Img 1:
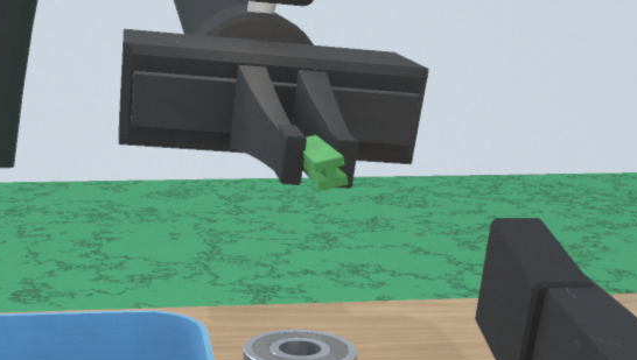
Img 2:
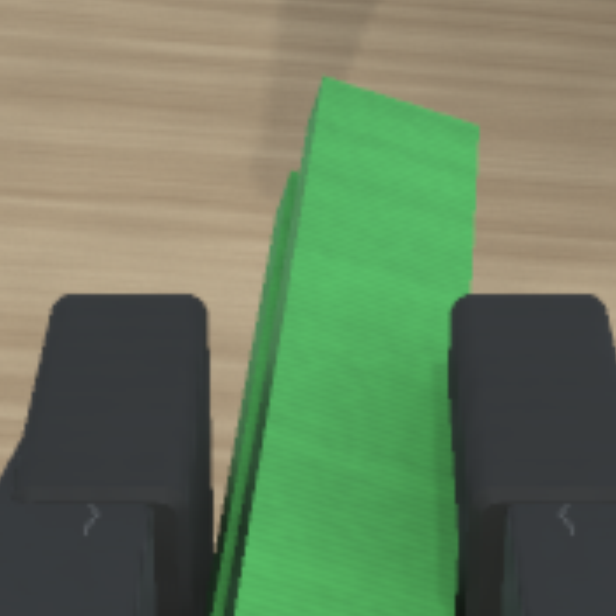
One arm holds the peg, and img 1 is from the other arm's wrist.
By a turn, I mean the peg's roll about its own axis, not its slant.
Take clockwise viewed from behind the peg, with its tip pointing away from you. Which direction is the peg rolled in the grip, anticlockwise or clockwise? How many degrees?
17.5 deg clockwise
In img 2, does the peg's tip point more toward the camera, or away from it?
away
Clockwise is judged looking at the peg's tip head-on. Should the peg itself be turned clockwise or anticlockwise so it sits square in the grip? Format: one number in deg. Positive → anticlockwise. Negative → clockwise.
-17.5
